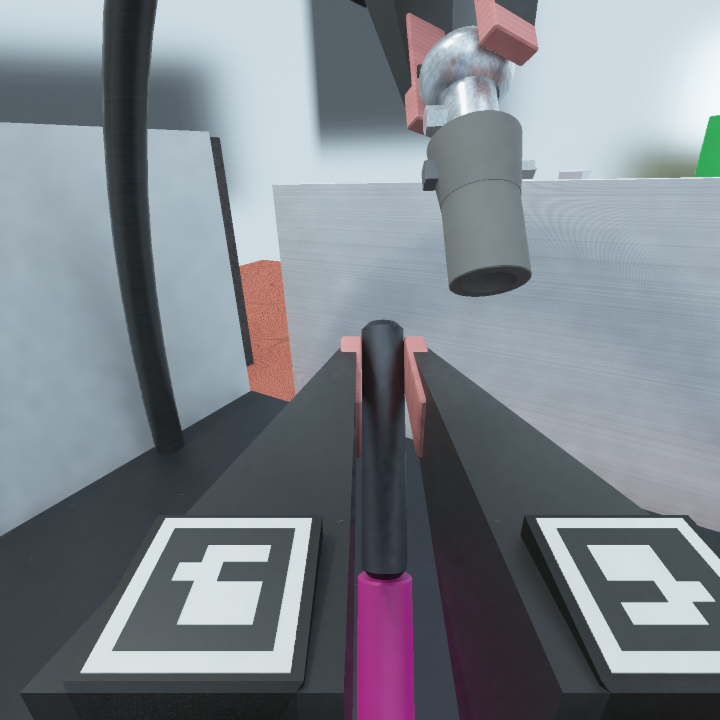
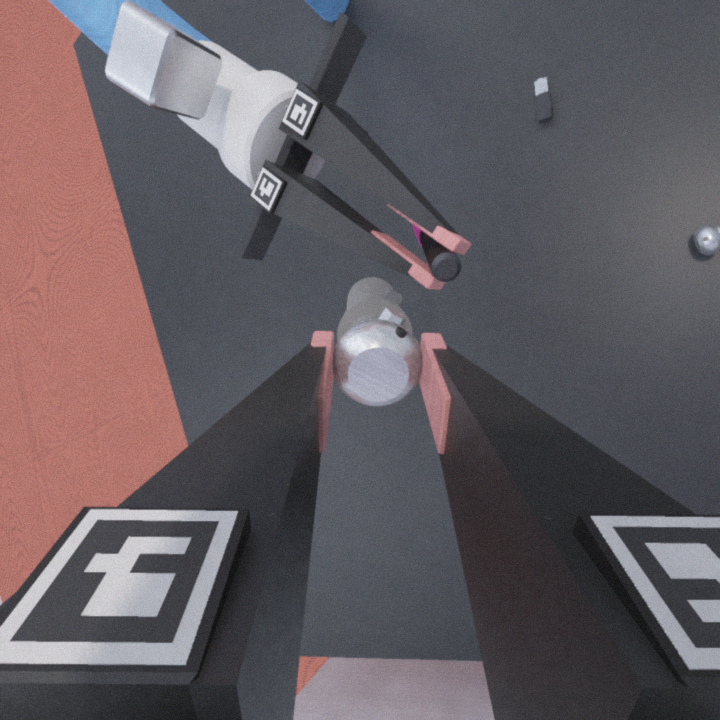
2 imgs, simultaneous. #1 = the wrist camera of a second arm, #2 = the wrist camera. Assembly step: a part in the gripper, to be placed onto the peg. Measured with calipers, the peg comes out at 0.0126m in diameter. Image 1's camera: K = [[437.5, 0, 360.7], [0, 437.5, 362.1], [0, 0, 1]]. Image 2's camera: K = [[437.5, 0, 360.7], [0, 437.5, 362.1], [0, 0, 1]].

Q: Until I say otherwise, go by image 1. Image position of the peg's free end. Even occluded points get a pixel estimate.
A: (382, 323)

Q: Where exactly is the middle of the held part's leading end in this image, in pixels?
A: (489, 283)

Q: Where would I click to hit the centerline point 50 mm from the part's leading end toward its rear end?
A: (469, 115)

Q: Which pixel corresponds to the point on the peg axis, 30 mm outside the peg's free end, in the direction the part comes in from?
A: (381, 231)

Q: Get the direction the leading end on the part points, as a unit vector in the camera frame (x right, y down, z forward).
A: [0.05, 0.98, -0.20]

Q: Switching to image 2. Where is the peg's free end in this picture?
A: (446, 268)

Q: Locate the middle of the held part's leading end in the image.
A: (371, 301)

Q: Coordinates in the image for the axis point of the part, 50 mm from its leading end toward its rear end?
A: (375, 347)

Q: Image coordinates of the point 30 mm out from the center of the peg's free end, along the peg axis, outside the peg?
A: (457, 290)

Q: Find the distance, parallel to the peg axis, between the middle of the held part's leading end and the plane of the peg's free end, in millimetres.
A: 5 mm

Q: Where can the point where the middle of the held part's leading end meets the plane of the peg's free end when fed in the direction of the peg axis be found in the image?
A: (371, 297)

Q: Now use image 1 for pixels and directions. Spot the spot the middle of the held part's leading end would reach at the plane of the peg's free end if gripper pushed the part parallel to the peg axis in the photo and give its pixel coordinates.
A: (490, 302)

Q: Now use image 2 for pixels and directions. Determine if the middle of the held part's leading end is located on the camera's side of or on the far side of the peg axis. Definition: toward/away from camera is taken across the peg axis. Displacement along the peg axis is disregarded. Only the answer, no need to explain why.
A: Far side

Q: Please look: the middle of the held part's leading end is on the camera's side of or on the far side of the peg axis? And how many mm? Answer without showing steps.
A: Far side, 6 mm

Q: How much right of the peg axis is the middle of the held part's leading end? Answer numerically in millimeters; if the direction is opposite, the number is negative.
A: -33

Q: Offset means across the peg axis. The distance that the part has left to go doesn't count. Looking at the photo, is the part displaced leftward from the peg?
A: Yes

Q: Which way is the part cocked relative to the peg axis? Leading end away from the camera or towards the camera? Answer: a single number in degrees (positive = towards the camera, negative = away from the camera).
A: -1

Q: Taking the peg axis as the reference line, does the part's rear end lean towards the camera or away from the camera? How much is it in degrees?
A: Towards, 1°

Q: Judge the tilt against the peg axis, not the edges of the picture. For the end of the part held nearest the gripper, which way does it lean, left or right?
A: right

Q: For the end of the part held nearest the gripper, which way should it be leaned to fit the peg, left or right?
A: left
